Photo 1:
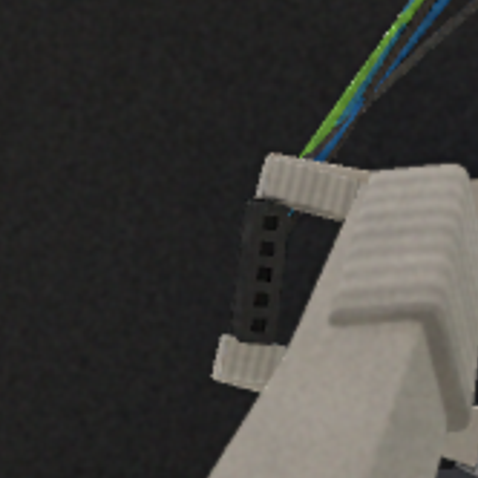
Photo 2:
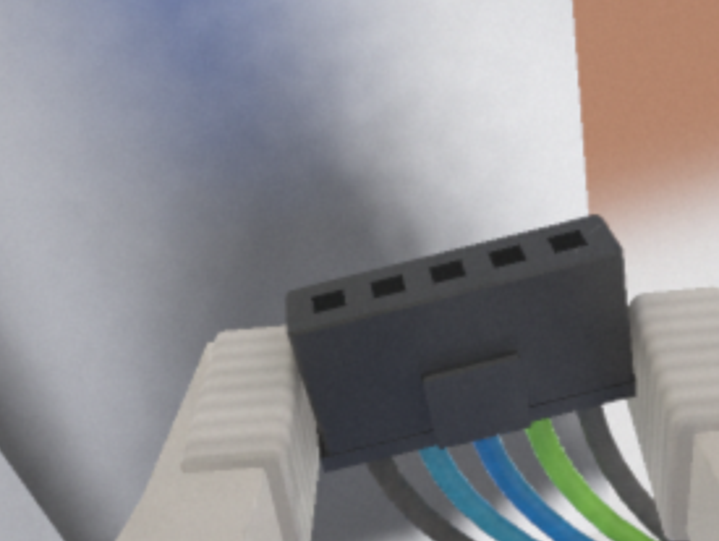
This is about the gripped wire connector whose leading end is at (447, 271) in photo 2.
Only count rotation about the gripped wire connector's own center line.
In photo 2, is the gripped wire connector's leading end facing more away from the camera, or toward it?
toward
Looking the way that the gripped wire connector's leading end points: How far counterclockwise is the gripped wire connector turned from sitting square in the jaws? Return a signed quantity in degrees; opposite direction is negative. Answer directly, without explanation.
-8
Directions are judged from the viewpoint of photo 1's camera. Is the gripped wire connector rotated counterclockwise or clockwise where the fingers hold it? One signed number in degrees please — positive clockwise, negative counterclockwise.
-8
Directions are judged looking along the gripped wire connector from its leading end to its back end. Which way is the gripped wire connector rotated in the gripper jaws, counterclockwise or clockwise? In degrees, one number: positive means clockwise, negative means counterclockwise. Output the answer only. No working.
-8
